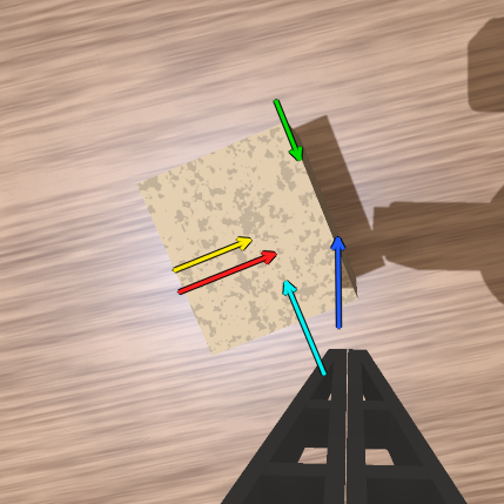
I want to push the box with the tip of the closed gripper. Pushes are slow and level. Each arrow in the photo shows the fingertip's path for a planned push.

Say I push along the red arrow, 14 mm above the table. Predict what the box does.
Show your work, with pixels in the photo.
The push goes from [179, 291] to [273, 254].
In the photo, it goes mostly right.
The center of mass is at [259, 236]. Projected to the push's height, it's at [265, 233].
The push's line passes below the center of mass.
Pushing right, below the center of mass, turns it counterclockwise.
Answer: It slides, and turns counterclockwise by about 35° (seen from above).
